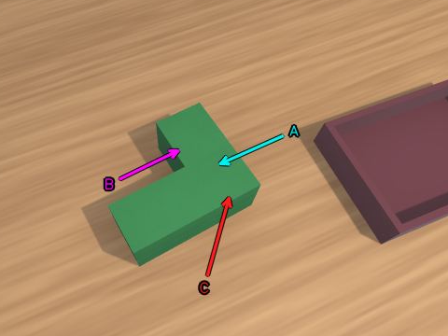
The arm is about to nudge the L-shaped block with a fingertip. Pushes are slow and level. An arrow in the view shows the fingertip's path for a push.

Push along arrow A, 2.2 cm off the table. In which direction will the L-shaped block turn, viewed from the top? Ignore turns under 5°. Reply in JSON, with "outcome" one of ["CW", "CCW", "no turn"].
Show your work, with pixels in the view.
The push goes from (282, 136) to (220, 163).
In the view, it goes mostly left.
The center of mass is at (187, 186). Projected to the push's height, it's at (187, 178).
The push's line passes through the center of mass.
Pushing left, through the center of mass, slides it with almost no turn.
Answer: {"outcome": "no turn"}
